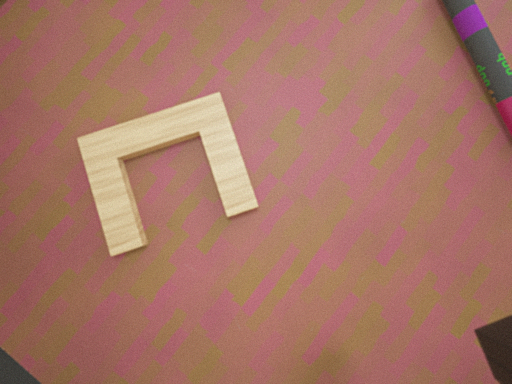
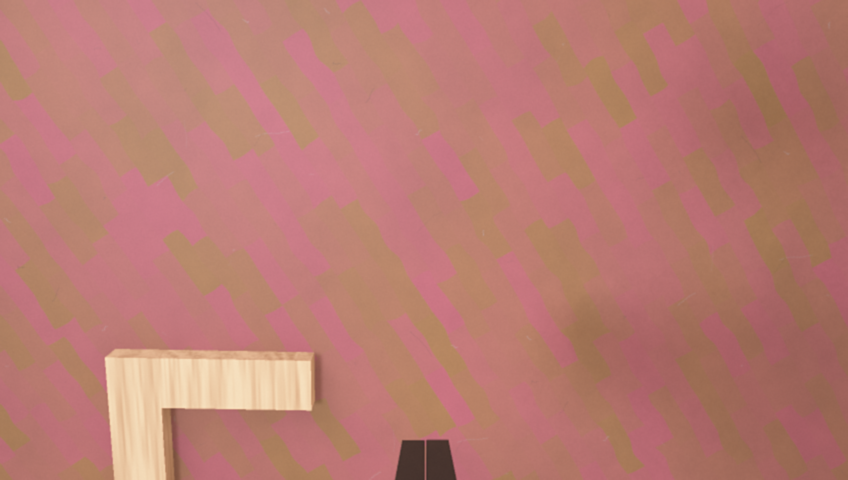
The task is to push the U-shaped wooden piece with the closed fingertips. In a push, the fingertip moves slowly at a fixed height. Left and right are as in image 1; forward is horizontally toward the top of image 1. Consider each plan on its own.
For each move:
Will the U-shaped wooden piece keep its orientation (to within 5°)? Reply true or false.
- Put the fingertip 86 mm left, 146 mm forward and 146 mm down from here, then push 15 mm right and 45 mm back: false
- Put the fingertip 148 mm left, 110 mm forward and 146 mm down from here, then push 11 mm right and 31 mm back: false
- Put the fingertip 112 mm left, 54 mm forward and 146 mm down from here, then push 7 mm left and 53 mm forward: true
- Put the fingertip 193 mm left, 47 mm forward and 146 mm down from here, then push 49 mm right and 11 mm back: false
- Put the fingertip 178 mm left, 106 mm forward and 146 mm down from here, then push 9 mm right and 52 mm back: false
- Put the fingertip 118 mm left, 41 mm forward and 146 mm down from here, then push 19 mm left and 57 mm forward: false
